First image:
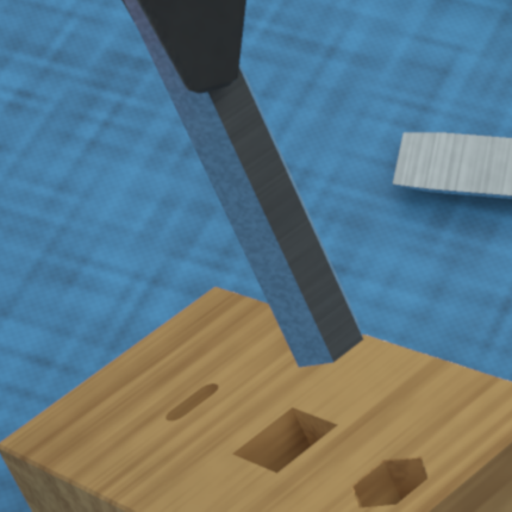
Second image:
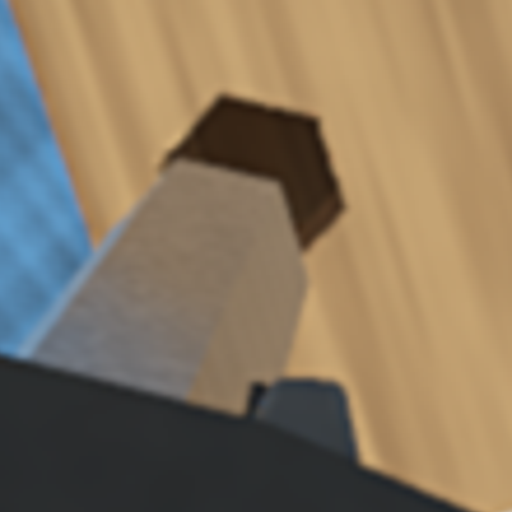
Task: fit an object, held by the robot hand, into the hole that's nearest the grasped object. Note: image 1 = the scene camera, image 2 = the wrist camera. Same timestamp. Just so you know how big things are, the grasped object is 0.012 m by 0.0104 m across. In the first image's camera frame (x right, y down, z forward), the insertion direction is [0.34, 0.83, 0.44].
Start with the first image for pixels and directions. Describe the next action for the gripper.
It's lined up and straight, so guide it straight in.
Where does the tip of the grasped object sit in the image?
[328, 344]
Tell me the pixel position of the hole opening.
[389, 481]
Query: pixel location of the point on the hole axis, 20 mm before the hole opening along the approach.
[341, 377]
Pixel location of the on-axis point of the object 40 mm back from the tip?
[221, 113]
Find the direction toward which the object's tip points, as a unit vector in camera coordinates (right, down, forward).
[0.35, 0.83, 0.43]
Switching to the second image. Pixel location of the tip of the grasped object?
[209, 258]
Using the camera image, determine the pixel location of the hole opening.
[252, 187]
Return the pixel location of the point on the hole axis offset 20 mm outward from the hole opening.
[224, 236]
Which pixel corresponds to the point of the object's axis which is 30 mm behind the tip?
[152, 370]
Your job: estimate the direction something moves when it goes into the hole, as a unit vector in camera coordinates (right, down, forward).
[-0.02, -0.29, 0.96]
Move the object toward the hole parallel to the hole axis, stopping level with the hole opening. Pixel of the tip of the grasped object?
[247, 190]
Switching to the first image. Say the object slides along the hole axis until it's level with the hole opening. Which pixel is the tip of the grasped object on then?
[391, 482]
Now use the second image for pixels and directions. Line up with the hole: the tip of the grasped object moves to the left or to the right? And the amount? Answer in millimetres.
right, 0.3 mm
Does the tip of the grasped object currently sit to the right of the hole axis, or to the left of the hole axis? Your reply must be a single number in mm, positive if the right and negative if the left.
-0.3
